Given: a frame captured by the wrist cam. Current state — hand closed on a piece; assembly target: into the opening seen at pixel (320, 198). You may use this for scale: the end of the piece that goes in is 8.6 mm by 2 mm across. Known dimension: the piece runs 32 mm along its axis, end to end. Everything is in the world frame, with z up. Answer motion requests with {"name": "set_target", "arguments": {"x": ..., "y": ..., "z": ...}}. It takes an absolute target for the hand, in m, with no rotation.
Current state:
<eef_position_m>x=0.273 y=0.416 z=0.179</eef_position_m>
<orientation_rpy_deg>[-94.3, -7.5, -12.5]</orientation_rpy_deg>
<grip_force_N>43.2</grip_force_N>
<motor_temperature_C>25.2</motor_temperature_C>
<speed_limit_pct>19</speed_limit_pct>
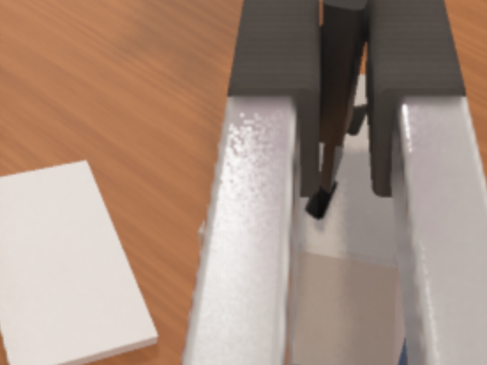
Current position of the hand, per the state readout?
x=0.273 y=0.416 z=0.179
